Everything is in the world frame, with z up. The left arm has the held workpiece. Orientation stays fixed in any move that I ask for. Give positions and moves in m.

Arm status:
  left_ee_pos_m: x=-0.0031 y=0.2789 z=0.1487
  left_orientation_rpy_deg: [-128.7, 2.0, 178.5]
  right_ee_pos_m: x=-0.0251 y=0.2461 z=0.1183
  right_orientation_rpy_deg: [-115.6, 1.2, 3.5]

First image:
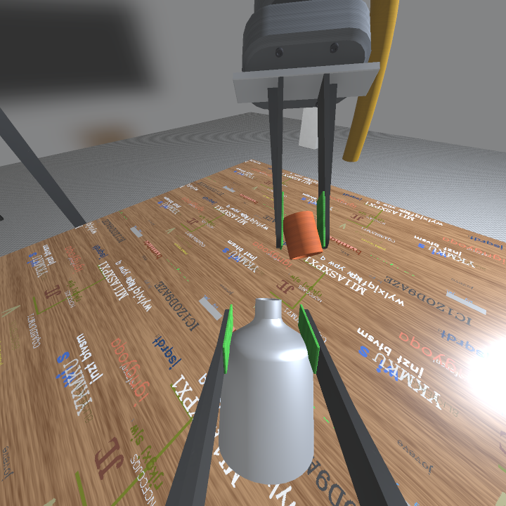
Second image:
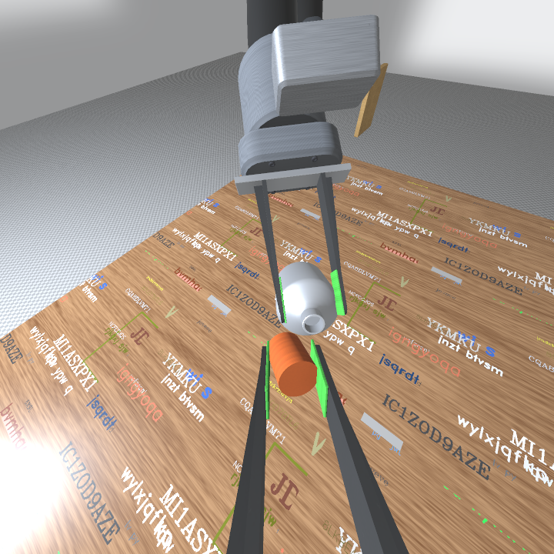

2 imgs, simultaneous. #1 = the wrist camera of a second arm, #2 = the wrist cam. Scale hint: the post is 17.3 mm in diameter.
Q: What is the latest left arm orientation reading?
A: [-128.7, 2.0, 178.5]
